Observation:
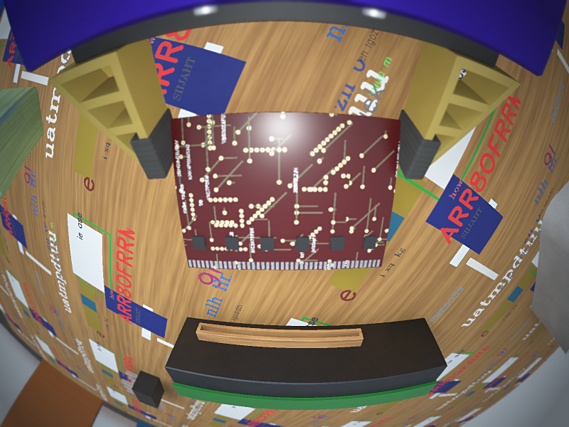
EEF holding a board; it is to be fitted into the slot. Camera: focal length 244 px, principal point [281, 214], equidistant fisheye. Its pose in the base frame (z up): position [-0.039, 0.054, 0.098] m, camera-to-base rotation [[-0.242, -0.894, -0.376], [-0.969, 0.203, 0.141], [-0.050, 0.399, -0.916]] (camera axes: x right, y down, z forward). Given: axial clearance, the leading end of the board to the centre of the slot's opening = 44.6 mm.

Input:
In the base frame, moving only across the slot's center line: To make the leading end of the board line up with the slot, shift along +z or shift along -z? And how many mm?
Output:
0 mm
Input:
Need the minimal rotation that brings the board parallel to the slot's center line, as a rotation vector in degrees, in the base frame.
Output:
[-1, -3, 0]
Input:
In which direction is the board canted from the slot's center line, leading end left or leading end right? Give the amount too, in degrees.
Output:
0°
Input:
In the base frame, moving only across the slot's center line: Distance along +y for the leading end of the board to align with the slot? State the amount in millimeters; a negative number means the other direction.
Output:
3
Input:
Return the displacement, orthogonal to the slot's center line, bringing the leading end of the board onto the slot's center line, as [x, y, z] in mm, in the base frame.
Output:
[0.8, 3.4, -0.1]
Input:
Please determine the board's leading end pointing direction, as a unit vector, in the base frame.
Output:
[-0.97, 0.24, 0.05]
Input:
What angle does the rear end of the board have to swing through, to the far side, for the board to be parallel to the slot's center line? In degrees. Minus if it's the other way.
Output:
-3
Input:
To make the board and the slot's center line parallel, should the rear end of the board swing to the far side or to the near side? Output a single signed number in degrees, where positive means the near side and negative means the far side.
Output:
3
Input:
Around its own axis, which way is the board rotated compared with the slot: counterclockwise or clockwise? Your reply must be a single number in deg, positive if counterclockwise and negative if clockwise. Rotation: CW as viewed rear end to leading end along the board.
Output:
3
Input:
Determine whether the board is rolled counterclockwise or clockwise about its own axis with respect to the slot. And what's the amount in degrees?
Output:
3° counterclockwise
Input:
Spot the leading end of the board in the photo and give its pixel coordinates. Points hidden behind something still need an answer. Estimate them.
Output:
[285, 269]
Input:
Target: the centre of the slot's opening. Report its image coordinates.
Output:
[278, 334]
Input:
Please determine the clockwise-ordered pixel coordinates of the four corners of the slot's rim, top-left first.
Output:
[201, 325], [358, 330], [359, 335], [199, 330]
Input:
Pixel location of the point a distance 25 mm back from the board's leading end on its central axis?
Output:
[286, 213]
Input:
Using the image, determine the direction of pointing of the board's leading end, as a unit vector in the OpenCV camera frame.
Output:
[0.00, 0.94, 0.35]
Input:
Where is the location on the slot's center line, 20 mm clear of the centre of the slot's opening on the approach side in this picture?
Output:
[278, 309]
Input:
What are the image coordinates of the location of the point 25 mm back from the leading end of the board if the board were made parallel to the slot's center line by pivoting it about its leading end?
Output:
[285, 215]
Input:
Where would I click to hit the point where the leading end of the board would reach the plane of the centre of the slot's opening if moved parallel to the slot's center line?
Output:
[285, 334]
